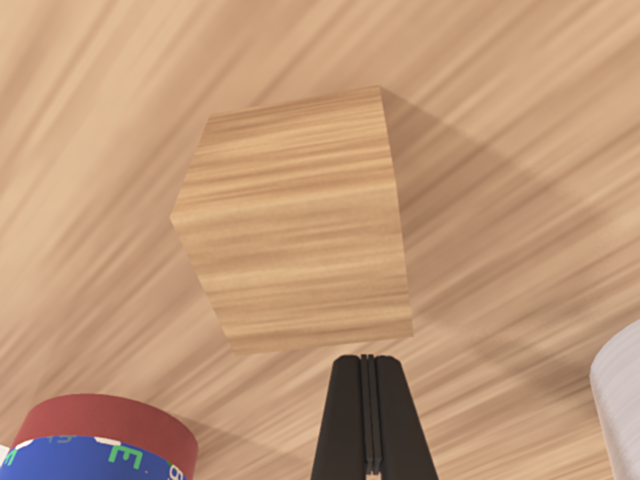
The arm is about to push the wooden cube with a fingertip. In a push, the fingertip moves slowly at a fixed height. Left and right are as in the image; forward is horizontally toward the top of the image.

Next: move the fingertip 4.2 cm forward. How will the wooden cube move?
It slides, and turns counterclockwise by about 35° (seen from above).

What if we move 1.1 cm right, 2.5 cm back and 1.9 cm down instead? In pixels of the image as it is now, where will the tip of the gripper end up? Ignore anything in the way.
(396, 361)

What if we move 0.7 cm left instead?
(337, 361)
